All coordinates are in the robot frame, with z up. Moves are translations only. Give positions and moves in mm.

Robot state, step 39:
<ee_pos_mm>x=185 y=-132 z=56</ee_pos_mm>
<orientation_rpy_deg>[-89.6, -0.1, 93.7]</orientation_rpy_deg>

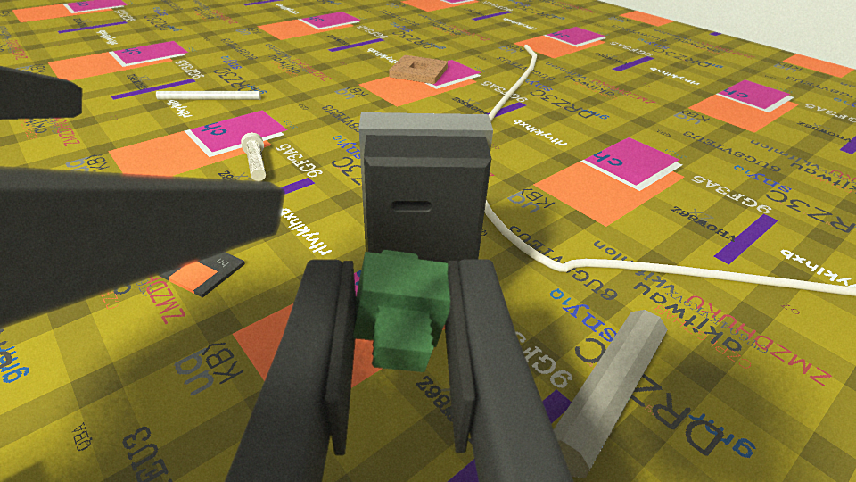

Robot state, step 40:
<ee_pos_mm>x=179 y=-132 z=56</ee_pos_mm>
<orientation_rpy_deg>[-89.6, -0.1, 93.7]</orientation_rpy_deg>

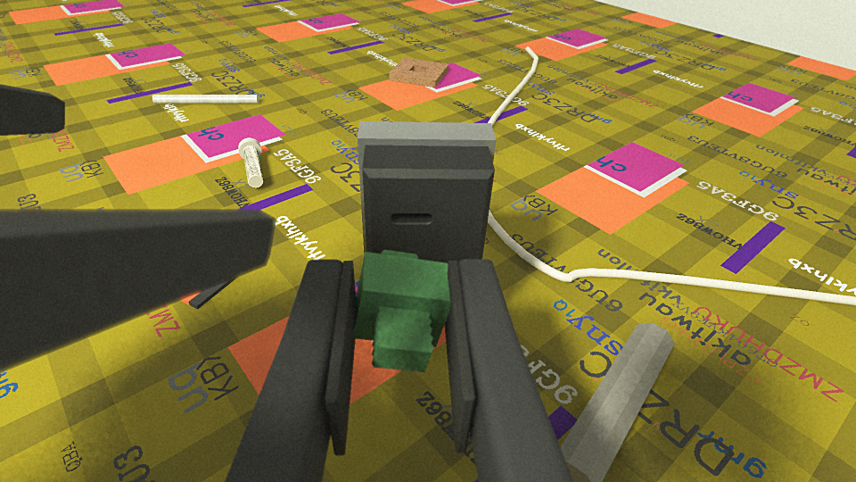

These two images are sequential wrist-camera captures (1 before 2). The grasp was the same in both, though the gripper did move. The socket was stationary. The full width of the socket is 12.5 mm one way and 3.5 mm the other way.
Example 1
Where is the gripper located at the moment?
x=179 y=-132 z=56
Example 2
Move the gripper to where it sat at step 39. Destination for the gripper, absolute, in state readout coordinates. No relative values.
x=185 y=-132 z=56
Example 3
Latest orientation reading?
[-89.6, -0.1, 93.7]
